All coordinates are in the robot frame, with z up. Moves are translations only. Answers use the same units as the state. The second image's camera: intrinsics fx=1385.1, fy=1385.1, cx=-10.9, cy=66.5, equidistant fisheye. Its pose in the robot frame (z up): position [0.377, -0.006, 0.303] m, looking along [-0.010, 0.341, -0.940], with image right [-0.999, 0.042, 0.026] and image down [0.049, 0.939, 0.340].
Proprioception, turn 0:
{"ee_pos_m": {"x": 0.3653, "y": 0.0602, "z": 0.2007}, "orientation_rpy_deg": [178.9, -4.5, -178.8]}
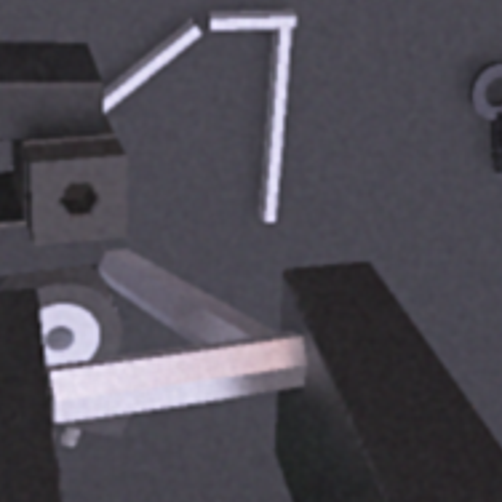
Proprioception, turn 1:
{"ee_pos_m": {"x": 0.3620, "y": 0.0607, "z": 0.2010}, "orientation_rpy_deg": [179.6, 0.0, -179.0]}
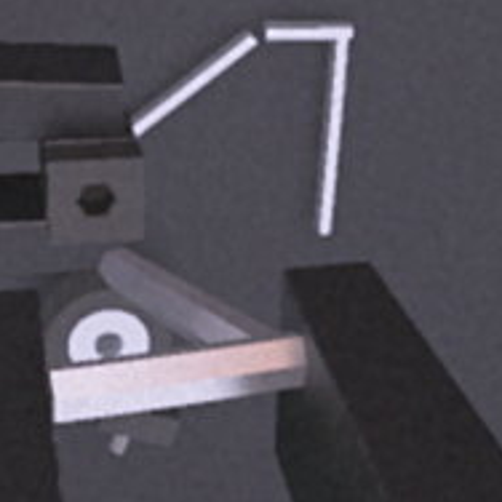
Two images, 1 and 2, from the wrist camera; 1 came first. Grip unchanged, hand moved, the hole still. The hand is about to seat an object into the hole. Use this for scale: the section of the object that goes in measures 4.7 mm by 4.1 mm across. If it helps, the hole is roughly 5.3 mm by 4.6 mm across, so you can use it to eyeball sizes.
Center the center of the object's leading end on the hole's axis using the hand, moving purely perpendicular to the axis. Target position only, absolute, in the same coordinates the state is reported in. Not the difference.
{"x": 0.3616, "y": 0.0651, "z": 0.2012}
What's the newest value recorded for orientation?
[179.6, 0.0, -179.0]
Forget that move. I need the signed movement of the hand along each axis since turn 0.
{"x": -0.0033, "y": 0.0005, "z": 0.0003}
